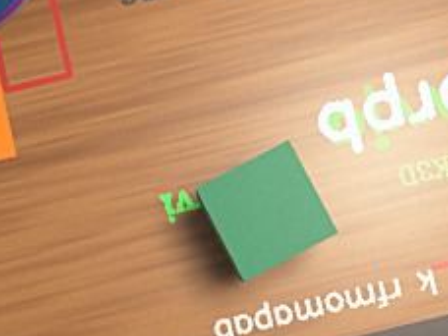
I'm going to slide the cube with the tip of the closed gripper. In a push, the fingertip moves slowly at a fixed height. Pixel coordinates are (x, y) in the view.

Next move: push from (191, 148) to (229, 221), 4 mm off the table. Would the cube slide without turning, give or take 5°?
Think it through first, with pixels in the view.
In the view, it goes mostly down.
The center of mass is at (263, 214). Projected to the push's height, it's at (260, 217).
The push's line passes left of the center of mass.
Pushing down, left of the center of mass, turns it counterclockwise.
Answer: No.
